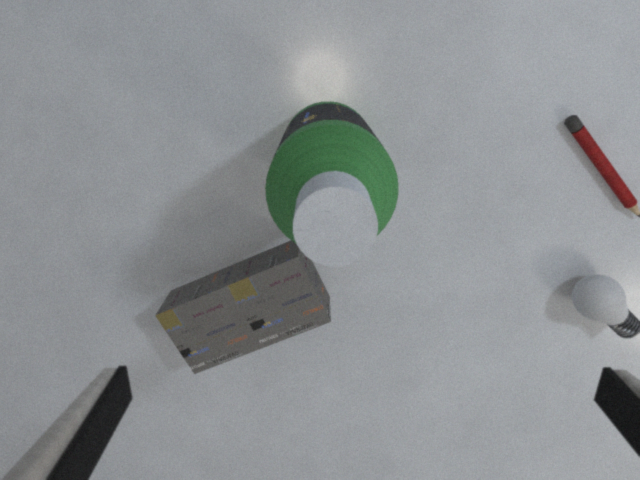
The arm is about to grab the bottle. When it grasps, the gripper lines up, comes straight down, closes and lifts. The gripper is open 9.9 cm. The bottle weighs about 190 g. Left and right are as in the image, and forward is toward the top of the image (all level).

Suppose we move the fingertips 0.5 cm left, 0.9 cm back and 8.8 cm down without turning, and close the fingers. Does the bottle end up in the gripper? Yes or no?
No

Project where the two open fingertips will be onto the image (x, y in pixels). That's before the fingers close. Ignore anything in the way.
(205, 254) and (454, 255)
